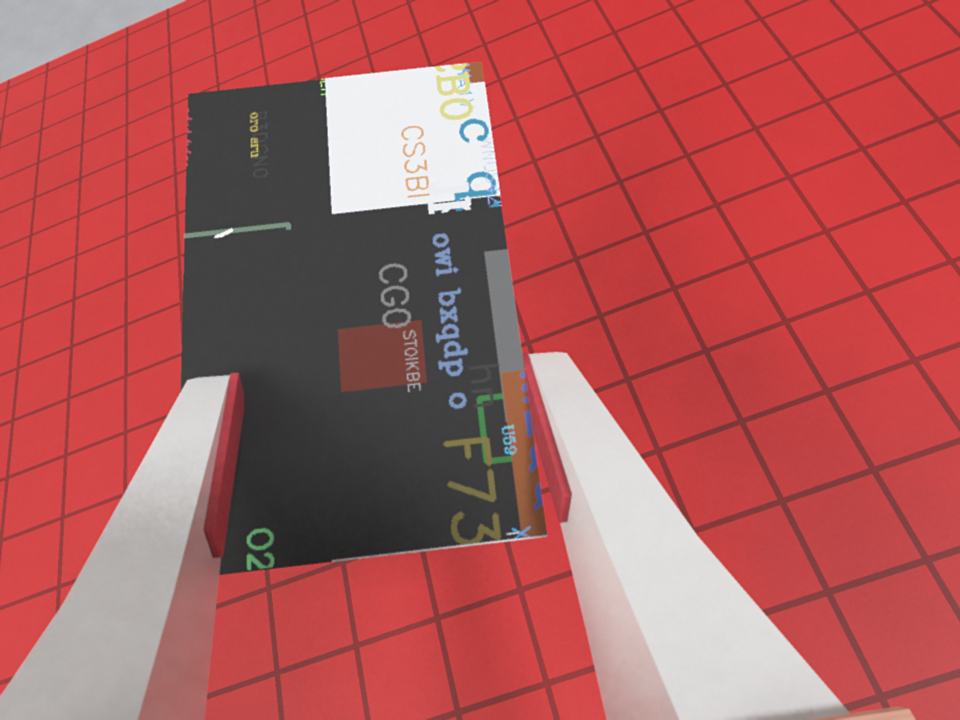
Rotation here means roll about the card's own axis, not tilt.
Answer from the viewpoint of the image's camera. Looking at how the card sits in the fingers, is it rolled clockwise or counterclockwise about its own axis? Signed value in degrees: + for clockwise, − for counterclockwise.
-7
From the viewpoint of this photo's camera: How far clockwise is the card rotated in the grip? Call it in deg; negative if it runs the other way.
-7
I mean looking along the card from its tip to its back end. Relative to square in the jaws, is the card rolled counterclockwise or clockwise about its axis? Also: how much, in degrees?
clockwise, 7°
